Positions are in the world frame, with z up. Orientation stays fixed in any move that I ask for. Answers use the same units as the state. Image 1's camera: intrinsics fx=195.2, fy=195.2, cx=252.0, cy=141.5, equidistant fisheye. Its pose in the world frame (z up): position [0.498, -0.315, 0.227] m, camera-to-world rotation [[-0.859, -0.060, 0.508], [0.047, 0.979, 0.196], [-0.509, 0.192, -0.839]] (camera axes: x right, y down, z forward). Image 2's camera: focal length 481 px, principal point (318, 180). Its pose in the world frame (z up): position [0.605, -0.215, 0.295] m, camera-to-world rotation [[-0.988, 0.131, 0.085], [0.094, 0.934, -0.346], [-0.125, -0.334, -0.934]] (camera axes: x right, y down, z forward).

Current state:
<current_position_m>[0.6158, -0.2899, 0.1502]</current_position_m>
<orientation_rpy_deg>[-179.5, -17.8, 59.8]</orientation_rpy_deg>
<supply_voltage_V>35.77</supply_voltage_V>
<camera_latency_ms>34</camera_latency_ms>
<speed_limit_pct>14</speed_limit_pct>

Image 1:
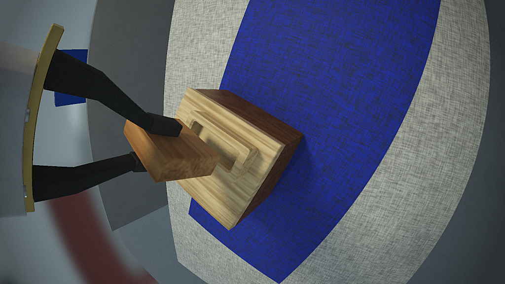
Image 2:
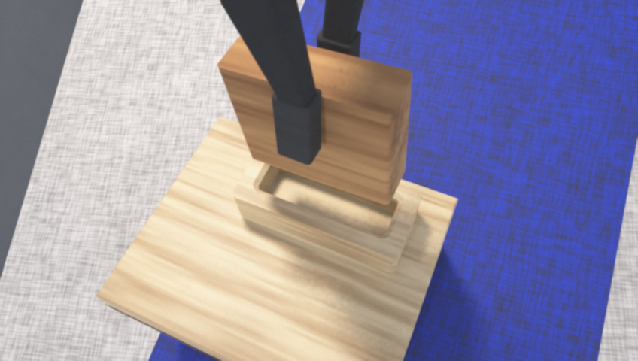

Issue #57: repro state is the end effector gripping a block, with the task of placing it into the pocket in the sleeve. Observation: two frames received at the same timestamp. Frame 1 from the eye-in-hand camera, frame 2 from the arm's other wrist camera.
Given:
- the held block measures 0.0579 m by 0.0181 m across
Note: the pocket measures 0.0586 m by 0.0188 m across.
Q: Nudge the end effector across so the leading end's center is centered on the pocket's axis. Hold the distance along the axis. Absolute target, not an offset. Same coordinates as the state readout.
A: [0.6160, -0.2900, 0.1502]

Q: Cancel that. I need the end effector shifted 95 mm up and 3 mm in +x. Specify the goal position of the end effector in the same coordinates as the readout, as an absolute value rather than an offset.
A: [0.6188, -0.2899, 0.2452]
